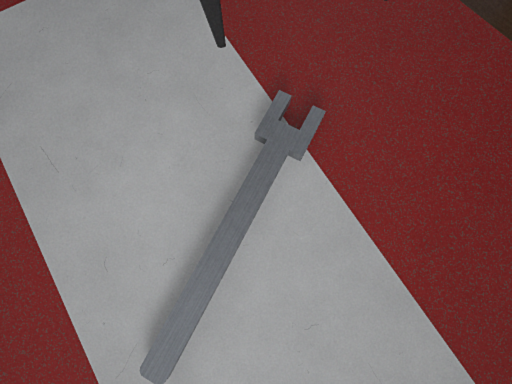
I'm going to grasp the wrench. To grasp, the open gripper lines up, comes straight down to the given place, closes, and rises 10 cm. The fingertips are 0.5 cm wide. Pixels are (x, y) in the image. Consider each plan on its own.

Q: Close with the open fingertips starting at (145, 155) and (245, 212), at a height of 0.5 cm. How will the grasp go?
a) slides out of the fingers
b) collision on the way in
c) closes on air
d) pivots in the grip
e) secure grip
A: b

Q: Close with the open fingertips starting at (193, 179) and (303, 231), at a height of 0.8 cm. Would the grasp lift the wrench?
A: Yes.

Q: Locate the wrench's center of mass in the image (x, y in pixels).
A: (242, 212)

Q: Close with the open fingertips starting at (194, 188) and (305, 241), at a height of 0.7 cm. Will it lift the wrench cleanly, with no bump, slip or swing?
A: Yes.

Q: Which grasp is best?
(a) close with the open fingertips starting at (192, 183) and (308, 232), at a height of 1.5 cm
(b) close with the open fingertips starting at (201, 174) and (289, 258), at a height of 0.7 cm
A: (b)

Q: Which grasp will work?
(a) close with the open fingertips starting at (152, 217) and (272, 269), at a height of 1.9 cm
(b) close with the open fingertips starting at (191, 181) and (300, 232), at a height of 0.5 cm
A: (b)

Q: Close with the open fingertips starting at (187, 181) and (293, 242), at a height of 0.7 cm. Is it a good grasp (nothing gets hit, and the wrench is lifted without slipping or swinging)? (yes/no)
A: yes
